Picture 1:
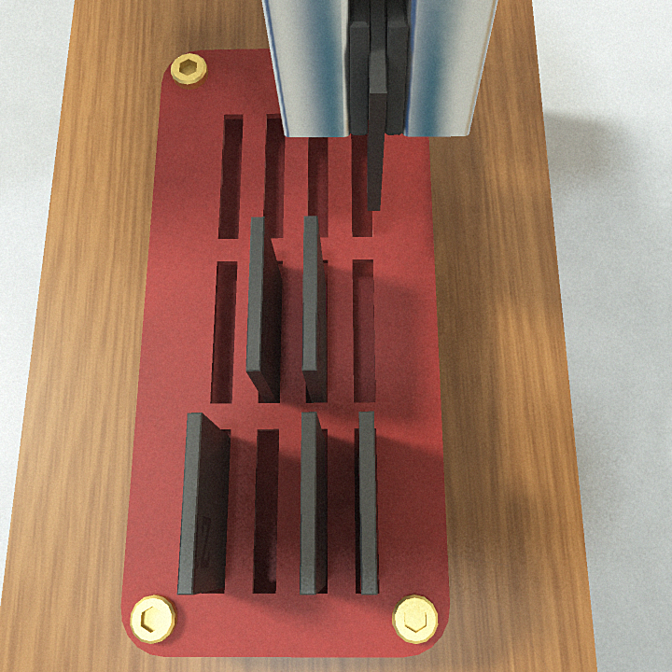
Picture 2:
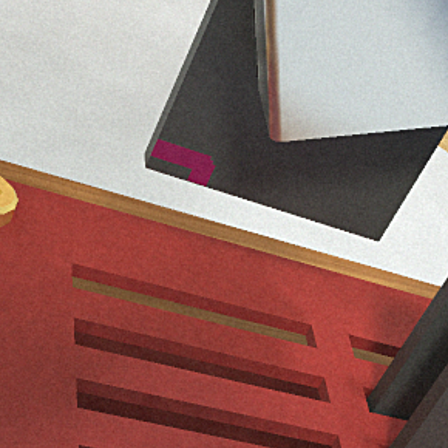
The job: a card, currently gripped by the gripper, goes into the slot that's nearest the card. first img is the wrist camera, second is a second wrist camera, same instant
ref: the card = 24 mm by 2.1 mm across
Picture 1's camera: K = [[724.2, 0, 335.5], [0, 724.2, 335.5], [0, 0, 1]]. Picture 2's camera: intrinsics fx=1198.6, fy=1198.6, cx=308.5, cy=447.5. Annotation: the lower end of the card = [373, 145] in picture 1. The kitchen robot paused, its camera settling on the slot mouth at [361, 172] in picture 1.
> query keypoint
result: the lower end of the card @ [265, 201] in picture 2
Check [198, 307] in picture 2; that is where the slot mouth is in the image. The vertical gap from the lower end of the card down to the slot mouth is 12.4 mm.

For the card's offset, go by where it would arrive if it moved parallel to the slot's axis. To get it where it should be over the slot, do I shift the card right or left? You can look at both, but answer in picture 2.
left
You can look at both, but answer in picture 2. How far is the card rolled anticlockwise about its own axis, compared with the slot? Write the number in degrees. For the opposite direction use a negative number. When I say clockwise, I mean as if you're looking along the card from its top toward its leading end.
-1
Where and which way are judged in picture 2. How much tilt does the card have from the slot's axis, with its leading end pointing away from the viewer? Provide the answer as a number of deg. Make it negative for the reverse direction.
0
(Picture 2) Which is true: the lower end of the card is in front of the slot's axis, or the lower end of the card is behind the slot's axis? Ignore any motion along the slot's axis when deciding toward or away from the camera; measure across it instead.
behind
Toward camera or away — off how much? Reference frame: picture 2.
2.5 mm away from the camera.
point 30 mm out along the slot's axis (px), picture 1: [362, 67]
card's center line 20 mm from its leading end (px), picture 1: [375, 69]
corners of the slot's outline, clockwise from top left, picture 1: [350, 112], [370, 111], [372, 236], [352, 237]
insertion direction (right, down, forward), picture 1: [0.03, 0.29, 0.96]
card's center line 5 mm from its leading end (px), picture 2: [287, 157]
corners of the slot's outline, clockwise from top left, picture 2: [71, 262], [311, 324], [317, 348], [72, 287]
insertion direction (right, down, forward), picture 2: [-0.42, 0.66, 0.62]
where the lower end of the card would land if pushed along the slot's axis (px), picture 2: [215, 299]
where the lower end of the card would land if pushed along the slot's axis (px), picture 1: [371, 182]
